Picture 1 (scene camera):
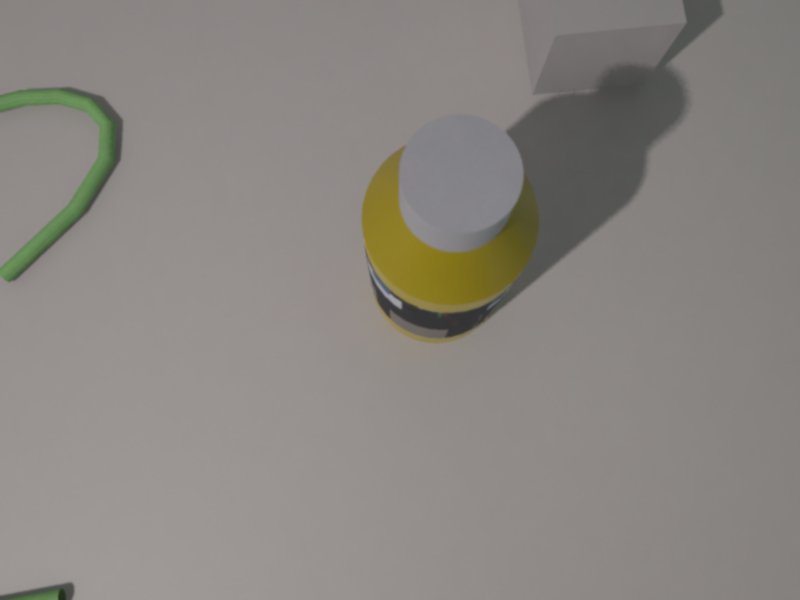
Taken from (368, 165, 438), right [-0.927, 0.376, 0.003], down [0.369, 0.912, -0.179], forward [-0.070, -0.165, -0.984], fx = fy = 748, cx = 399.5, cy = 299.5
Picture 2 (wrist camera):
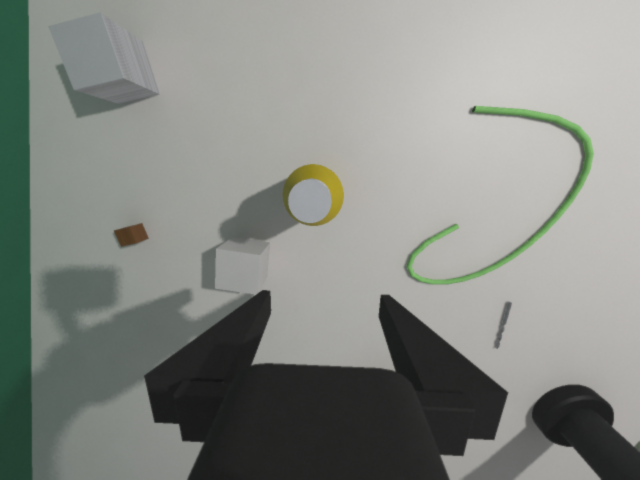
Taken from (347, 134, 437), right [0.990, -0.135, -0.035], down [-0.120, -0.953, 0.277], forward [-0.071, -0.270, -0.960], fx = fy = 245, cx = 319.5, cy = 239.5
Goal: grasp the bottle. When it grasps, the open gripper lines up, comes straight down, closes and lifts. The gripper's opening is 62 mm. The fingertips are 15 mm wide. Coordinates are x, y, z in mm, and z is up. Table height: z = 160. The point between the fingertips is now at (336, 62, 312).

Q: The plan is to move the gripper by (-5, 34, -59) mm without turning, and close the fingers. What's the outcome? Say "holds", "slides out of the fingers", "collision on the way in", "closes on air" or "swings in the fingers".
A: slides out of the fingers

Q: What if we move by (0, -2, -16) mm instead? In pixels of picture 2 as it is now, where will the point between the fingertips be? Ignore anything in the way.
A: (325, 292)

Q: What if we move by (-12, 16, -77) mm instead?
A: (310, 241)
